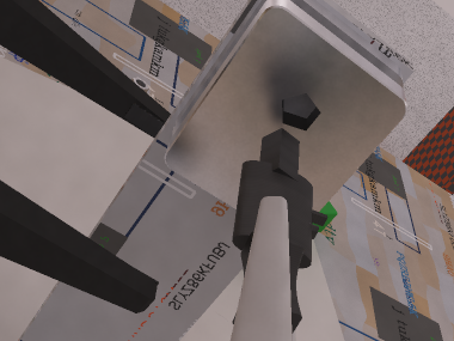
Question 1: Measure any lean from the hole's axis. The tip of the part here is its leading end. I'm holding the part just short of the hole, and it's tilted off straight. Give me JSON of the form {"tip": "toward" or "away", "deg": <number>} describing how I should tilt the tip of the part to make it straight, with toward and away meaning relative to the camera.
{"tip": "away", "deg": 5}

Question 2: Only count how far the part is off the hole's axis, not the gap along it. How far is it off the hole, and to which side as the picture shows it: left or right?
4.0 mm to the left

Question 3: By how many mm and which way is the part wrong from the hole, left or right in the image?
4.0 mm left

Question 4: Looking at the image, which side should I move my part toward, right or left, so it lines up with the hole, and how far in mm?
Right, 4.0 mm

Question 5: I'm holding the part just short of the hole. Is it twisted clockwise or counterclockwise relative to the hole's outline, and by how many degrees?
Counterclockwise, 13 degrees.

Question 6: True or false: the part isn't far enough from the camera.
False

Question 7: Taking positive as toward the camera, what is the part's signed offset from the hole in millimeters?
-4.5 mm
